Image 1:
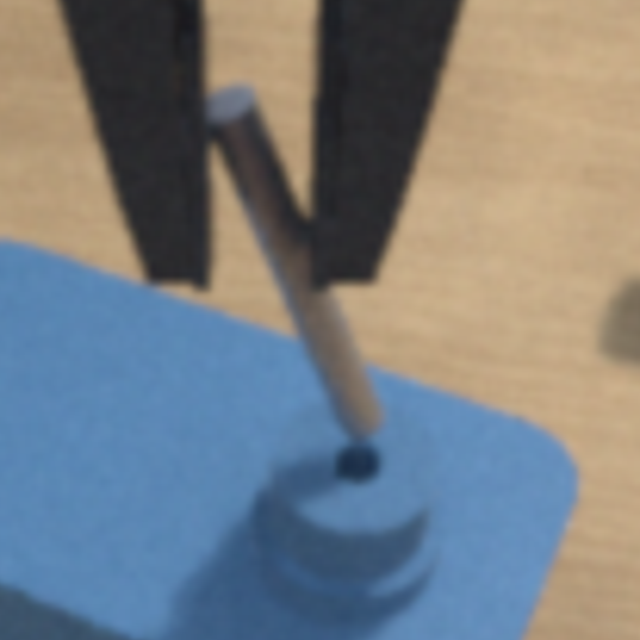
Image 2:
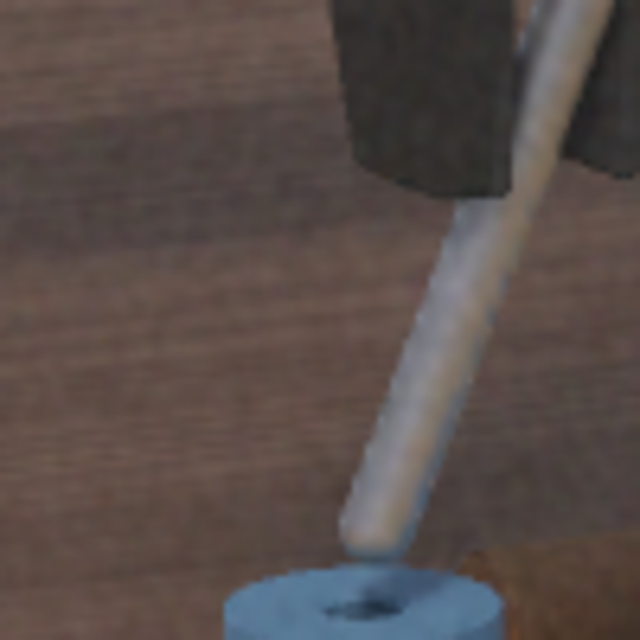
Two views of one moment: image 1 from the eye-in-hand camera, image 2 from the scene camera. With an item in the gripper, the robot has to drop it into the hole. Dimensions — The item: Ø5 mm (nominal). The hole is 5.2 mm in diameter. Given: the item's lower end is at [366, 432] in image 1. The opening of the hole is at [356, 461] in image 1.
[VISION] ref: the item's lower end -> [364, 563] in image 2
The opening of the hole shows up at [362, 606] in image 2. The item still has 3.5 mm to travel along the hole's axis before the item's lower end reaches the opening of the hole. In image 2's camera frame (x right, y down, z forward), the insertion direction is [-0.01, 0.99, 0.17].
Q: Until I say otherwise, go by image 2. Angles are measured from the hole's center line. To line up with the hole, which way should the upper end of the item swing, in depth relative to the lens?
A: Toward the lens
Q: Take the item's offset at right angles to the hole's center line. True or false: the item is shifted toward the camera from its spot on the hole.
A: True
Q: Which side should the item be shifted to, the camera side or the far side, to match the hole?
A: The far side, 1.7 mm.
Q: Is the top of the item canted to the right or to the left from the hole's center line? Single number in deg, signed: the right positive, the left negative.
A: +21
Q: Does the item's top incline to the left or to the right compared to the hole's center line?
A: right
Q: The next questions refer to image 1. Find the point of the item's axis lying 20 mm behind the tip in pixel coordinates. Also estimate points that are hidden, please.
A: [309, 295]
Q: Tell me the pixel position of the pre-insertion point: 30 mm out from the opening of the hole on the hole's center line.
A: [386, 264]
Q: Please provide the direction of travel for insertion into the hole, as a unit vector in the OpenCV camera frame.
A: [-0.03, 0.50, 0.87]
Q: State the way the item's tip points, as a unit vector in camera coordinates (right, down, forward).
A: [0.33, 0.56, 0.76]
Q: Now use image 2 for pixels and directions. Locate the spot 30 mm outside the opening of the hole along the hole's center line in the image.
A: [359, 165]
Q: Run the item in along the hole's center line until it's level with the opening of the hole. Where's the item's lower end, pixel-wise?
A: [364, 613]
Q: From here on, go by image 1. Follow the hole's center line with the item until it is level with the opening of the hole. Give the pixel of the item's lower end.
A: [363, 451]
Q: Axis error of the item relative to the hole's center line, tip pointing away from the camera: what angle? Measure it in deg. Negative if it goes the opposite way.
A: -3
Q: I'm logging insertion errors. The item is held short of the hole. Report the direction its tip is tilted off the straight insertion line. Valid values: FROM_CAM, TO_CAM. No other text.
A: TO_CAM
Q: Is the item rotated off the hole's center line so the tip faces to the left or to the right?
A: right
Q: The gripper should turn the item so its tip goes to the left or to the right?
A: So the tip goes to the left.
